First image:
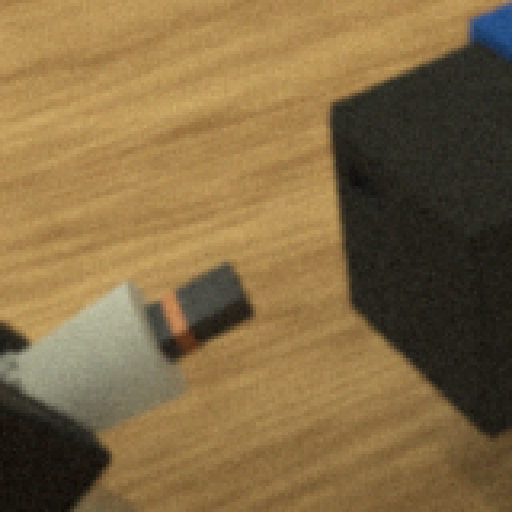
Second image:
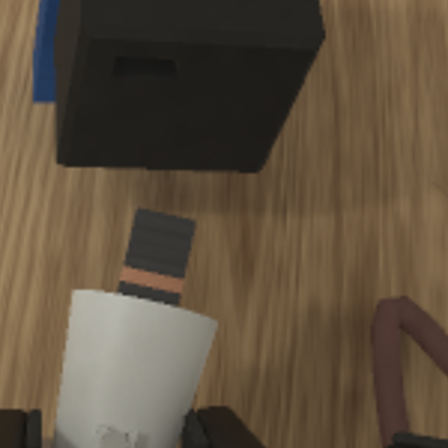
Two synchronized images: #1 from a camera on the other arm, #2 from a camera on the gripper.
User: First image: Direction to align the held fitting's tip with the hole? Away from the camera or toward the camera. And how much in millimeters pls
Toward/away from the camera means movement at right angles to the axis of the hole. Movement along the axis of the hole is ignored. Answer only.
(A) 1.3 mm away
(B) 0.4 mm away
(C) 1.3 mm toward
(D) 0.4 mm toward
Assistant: C
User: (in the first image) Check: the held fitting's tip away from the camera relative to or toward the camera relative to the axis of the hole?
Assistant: away
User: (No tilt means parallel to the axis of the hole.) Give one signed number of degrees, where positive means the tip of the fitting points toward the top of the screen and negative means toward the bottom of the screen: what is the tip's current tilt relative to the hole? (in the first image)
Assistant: 4
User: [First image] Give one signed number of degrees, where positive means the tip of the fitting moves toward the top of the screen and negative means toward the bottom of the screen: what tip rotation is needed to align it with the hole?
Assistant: -4
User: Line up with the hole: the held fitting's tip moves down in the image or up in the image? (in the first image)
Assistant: up
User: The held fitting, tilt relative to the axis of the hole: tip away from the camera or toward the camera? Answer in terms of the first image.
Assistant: toward
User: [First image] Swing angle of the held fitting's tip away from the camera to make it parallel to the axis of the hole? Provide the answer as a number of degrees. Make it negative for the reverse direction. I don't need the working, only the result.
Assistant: 21
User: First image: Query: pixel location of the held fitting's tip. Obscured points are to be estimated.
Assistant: [242, 287]
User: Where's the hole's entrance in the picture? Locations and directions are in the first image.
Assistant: [367, 189]
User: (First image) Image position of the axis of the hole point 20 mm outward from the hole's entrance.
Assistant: [261, 240]
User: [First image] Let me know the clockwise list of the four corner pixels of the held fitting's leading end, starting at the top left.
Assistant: [228, 261], [240, 279], [256, 314], [243, 295]
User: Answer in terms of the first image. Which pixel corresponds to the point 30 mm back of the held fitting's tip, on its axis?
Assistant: [72, 384]
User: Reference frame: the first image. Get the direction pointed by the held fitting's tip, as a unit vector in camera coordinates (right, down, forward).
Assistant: [0.87, -0.49, 0.05]
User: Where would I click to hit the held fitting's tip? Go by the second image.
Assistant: [165, 216]
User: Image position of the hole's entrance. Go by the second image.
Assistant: [146, 68]
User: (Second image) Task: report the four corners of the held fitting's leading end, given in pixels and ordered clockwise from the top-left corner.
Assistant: [138, 207], [195, 220], [193, 225], [137, 213]
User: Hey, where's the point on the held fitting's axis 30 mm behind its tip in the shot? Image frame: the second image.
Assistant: [124, 398]
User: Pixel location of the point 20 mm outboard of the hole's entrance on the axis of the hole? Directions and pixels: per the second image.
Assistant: [153, 171]
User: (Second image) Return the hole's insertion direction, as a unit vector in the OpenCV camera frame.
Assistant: [-0.02, -0.84, 0.54]
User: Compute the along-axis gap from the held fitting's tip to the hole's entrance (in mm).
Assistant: 25.6 mm
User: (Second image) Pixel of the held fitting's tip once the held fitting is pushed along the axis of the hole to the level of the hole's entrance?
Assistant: [156, 85]
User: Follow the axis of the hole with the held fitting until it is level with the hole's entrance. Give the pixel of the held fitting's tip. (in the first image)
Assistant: [378, 220]
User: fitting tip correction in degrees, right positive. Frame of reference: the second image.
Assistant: -16
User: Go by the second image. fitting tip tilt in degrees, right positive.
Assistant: 16
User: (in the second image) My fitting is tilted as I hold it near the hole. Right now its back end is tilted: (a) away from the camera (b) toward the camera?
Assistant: a
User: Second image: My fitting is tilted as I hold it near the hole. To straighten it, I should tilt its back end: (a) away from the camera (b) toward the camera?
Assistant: b
